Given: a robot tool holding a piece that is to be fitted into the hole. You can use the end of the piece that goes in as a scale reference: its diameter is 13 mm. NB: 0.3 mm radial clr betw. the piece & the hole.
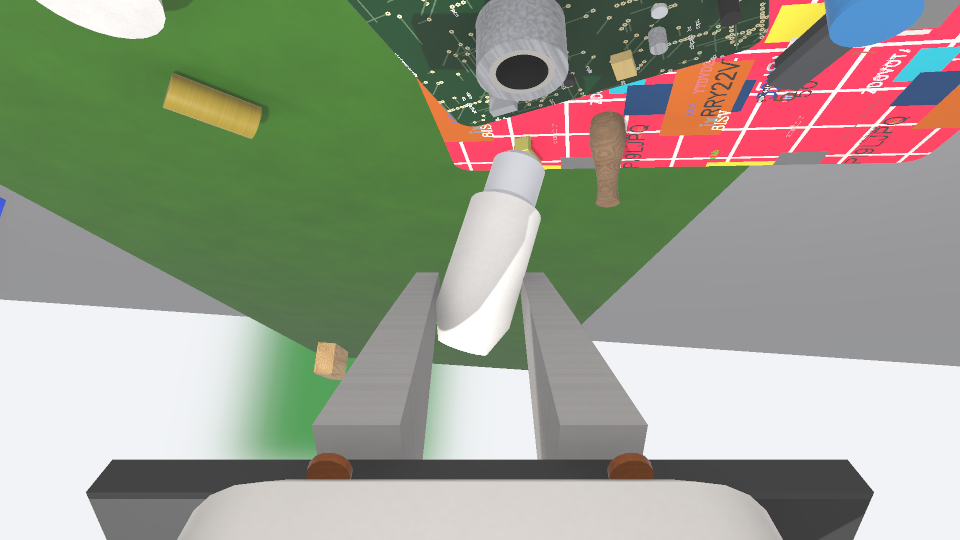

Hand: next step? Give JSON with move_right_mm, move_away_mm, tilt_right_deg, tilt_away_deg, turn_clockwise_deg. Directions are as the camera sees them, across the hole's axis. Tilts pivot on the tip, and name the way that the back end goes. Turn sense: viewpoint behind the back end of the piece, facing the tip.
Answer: {"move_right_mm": 1.1, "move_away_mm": -2.0, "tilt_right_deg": 17, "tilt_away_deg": 1, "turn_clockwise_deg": 0}
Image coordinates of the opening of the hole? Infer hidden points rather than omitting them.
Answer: (522, 72)
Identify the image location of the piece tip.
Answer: (521, 160)
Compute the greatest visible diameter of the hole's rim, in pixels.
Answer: 53
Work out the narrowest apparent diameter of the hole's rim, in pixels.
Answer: 35
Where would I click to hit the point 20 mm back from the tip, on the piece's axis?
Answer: (498, 232)
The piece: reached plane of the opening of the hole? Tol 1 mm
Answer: no
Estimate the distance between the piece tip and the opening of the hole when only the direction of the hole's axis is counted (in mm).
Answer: 24
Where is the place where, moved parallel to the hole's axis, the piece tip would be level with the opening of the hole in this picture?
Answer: (518, 78)
